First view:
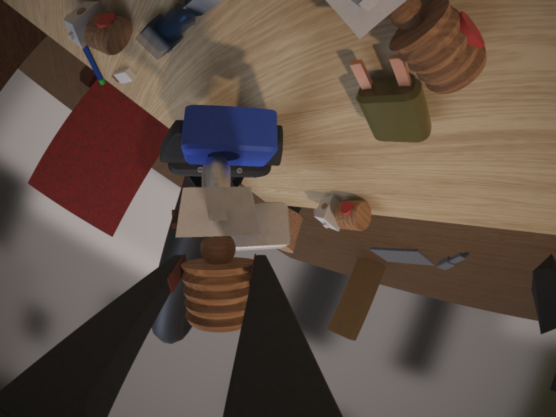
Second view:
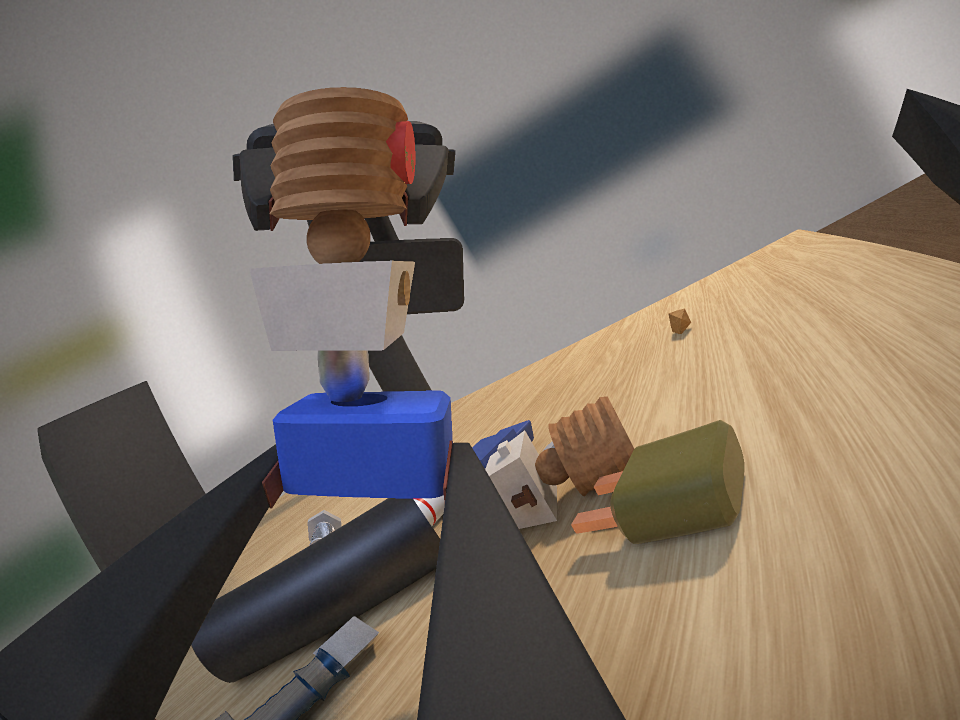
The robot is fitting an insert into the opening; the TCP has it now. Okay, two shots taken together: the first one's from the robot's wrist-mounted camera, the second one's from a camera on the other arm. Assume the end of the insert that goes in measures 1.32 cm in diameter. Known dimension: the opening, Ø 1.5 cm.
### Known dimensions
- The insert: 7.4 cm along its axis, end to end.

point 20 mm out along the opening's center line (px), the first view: [222, 199]
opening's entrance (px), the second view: [359, 399]
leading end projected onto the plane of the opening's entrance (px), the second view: [346, 400]
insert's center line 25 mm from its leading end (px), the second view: [340, 300]
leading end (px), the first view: [216, 158]
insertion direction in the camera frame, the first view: [-0.02, -0.99, 0.11]
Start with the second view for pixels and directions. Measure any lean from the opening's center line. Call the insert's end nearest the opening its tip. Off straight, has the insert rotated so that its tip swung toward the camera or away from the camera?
Away from the camera
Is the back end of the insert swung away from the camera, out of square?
No
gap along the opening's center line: 0.8 mm
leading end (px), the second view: [345, 397]
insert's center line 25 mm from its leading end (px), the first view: [216, 213]
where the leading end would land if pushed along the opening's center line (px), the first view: [216, 156]
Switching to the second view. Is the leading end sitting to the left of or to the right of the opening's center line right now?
left
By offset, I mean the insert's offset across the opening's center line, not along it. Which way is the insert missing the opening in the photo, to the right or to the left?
It's missing it to the left.
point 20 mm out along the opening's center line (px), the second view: [353, 322]
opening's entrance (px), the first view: [223, 156]
